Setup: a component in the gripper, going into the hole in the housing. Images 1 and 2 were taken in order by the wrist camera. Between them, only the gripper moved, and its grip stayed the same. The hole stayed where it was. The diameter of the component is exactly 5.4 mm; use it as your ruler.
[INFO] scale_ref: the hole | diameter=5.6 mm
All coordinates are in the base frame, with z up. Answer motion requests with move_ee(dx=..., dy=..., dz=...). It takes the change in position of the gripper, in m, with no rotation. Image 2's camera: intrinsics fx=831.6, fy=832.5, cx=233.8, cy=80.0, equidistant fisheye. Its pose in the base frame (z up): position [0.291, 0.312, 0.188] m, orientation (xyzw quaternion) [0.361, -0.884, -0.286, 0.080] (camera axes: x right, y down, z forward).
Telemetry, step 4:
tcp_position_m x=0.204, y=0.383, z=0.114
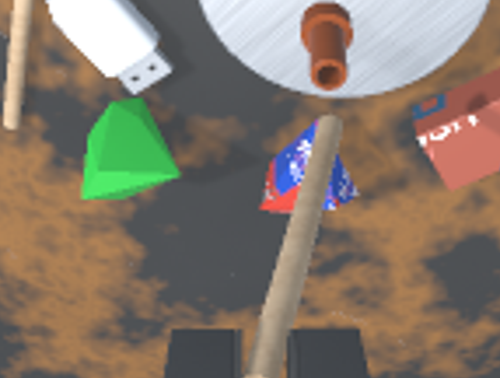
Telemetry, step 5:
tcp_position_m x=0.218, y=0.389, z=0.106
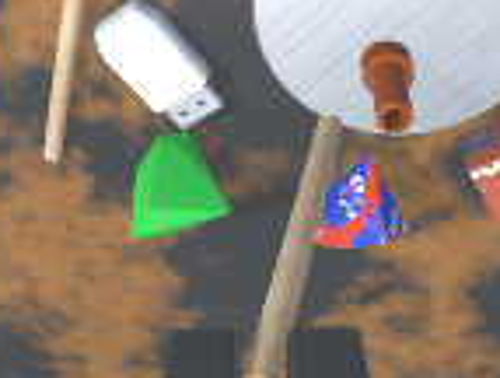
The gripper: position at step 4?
x=0.204, y=0.383, z=0.114
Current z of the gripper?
0.106
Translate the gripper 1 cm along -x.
move_ee(dx=-0.010, dy=0.000, dz=0.000)
